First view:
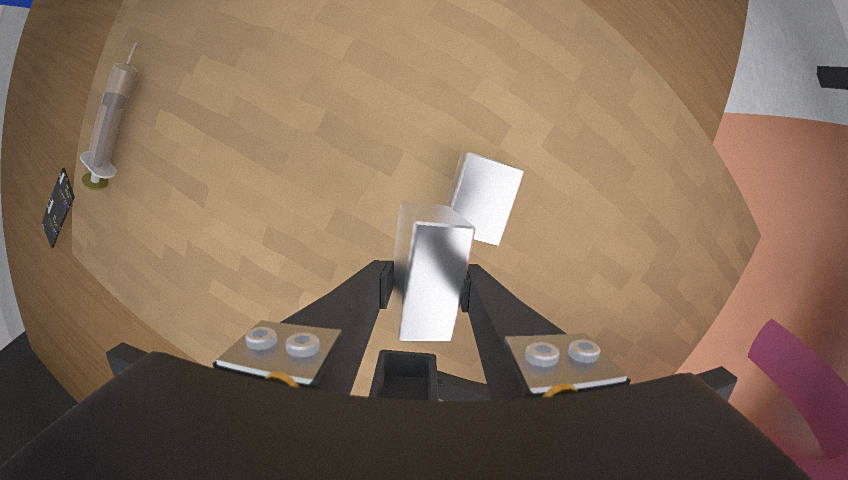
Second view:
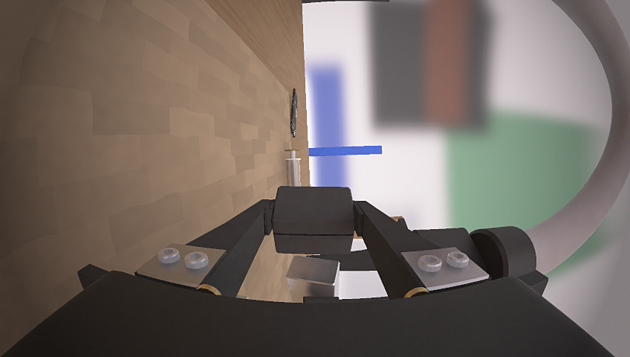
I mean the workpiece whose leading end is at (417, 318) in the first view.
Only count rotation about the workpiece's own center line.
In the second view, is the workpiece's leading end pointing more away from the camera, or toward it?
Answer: Toward
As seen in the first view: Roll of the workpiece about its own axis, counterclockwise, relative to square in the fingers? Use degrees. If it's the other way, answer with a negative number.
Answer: +13
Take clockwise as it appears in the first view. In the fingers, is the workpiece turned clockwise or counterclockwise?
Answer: Counterclockwise
